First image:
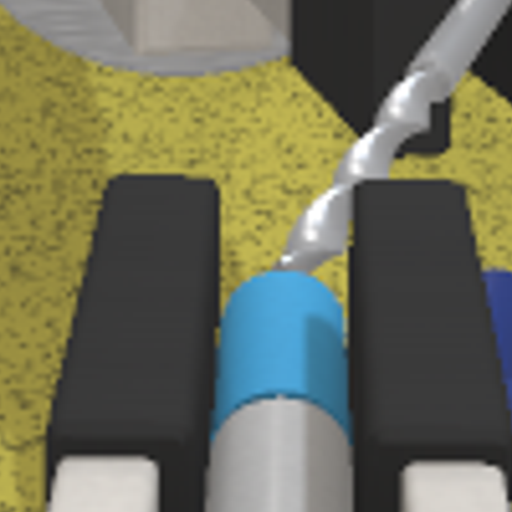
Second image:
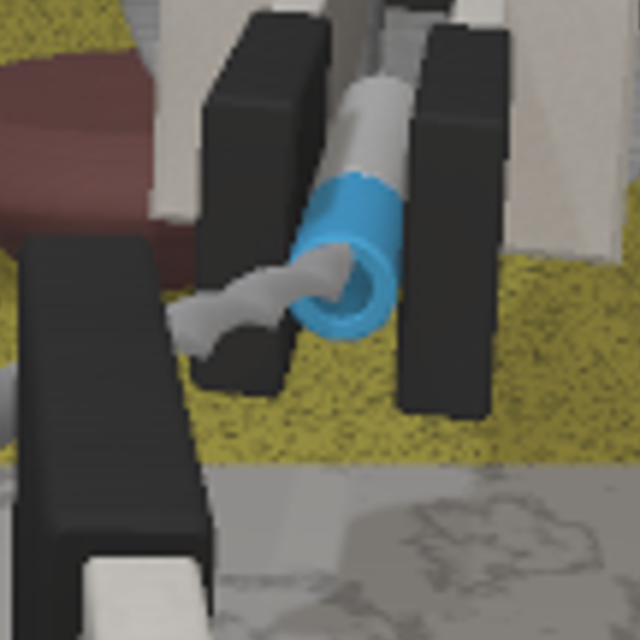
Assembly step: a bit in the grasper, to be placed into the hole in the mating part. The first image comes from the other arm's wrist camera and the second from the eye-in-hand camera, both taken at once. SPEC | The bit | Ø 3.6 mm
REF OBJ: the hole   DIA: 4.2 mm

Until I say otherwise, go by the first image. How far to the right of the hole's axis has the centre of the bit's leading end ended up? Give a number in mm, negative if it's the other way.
0
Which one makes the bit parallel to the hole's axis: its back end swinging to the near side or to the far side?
far side
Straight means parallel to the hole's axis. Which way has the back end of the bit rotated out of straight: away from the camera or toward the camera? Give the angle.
Toward the camera, 6°
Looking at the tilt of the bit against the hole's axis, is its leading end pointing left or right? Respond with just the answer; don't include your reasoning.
left
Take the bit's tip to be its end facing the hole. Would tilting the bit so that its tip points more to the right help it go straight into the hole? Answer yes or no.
yes
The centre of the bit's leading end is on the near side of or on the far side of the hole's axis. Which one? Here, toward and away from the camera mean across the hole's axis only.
near side
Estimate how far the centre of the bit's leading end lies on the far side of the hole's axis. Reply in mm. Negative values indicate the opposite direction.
-2
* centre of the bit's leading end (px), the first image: (284, 288)
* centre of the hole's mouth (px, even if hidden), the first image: (283, 325)
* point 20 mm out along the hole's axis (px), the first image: (285, 192)
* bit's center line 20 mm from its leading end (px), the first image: (386, 143)
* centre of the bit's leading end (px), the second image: (339, 268)
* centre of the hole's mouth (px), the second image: (339, 289)
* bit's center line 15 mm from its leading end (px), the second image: (235, 311)
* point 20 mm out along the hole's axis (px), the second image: (311, 403)
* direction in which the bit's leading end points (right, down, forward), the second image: [0.55, -0.04, 0.83]
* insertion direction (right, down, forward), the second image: [0.24, -0.17, 0.96]
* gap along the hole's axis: 1 mm
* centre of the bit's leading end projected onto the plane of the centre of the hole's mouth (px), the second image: (340, 263)
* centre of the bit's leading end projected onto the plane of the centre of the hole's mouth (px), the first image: (284, 296)
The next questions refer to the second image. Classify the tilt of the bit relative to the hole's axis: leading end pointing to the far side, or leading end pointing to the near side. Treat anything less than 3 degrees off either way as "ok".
ok
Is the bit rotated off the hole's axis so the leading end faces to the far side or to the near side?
far side
